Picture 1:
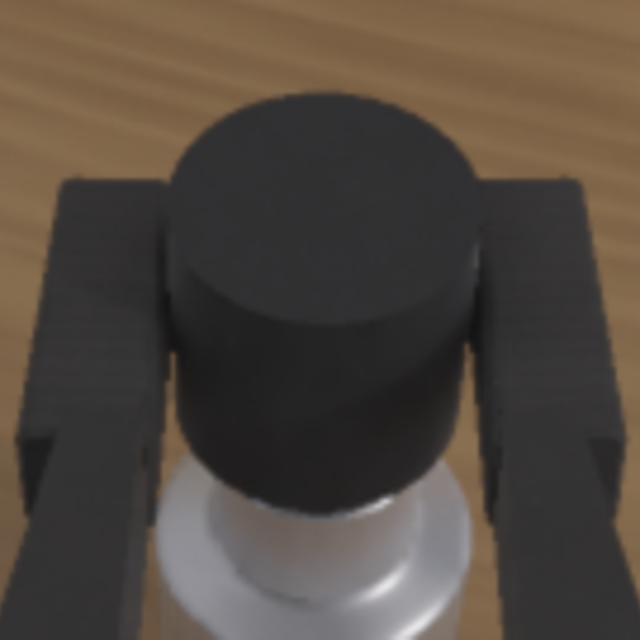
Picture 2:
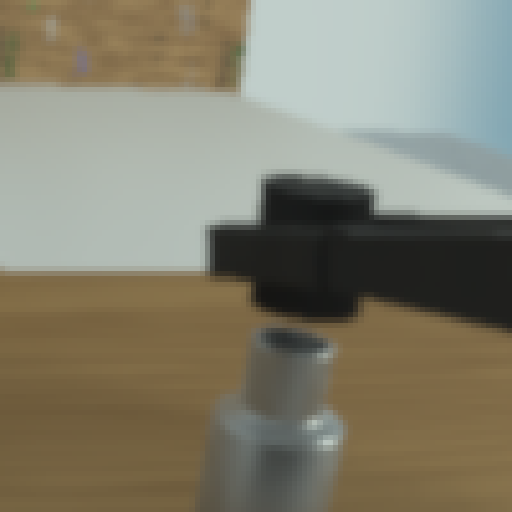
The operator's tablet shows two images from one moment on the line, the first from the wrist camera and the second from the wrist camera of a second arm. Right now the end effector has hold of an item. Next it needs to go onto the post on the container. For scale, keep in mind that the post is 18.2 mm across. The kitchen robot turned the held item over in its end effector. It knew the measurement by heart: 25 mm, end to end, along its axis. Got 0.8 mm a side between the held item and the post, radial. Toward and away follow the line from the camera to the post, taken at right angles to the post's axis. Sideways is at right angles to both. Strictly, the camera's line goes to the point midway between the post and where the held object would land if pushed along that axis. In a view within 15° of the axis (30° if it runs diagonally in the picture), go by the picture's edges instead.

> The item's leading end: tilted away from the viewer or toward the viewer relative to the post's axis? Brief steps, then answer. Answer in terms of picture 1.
If it were straight, the item would be seen about 33° from end-on
It's seen about 36° from end-on
Its upper end leans 36 - 33 = 3° away from the viewer, so its leading end points toward the viewer
Final answer: Toward
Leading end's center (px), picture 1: (316, 399)
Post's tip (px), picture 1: (318, 431)
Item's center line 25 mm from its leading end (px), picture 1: (325, 204)
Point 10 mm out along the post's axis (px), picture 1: (321, 369)
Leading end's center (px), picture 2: (304, 306)
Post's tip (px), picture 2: (293, 340)
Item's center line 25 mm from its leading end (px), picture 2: (319, 187)
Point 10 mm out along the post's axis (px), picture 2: (301, 294)
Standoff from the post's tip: 8.0 mm
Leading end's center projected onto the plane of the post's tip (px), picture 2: (298, 343)
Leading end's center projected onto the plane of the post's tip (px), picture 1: (314, 448)
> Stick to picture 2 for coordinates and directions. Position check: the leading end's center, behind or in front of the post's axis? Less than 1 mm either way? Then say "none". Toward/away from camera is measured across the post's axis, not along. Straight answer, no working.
In front
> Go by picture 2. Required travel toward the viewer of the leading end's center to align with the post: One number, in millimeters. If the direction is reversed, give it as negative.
-1.4
